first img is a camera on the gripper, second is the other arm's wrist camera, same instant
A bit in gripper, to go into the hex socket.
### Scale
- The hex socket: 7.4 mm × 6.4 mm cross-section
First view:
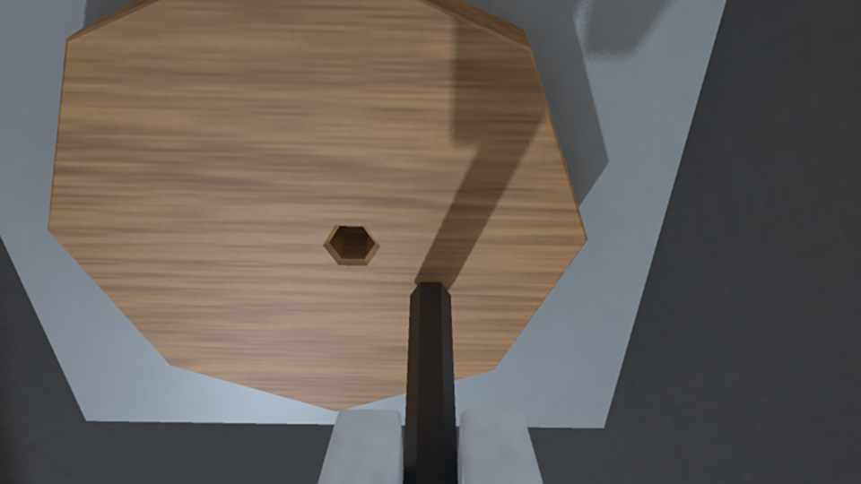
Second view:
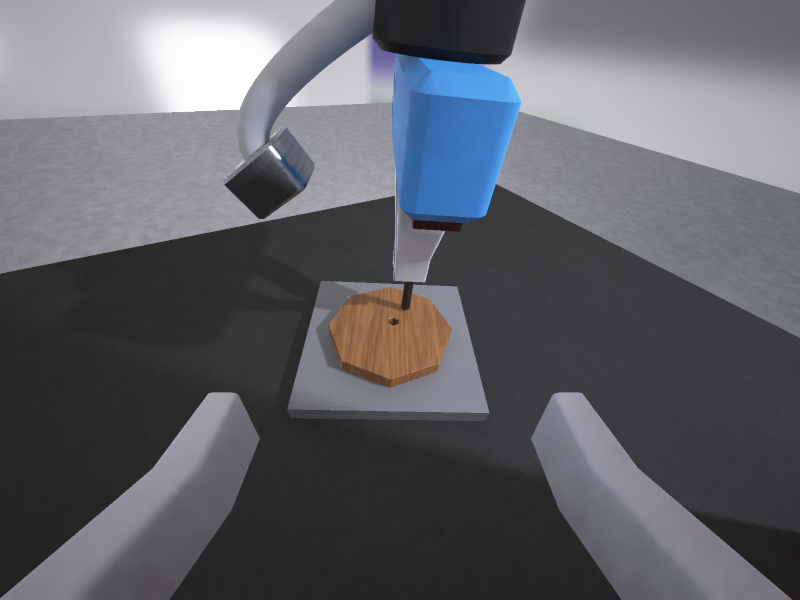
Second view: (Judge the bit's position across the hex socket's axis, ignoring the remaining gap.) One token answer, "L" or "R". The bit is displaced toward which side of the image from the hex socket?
R

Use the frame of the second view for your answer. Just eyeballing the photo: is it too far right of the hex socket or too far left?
It's too far right.

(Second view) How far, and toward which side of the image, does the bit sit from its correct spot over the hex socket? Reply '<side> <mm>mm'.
right 7.5mm

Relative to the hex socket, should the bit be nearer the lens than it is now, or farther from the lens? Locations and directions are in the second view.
Nearer
